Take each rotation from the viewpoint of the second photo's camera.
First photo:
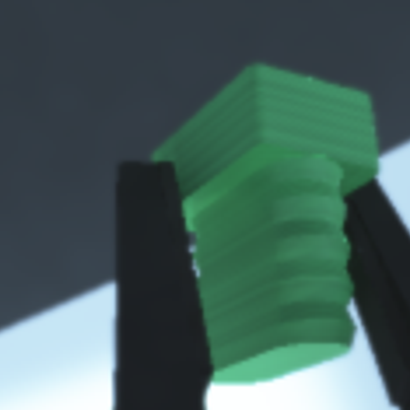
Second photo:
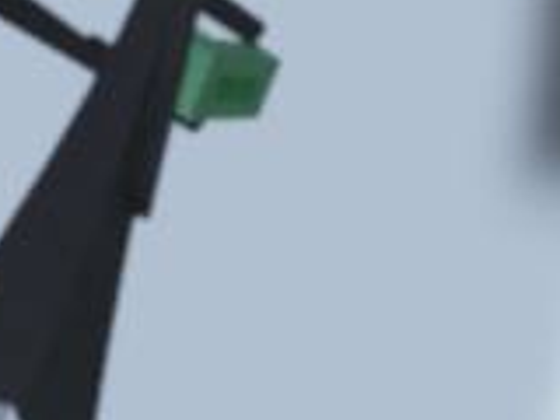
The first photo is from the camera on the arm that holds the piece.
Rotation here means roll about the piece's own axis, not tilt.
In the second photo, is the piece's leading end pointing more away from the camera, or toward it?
Toward
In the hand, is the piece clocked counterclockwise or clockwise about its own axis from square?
Counterclockwise
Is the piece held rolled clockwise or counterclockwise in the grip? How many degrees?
Counterclockwise, 19 degrees
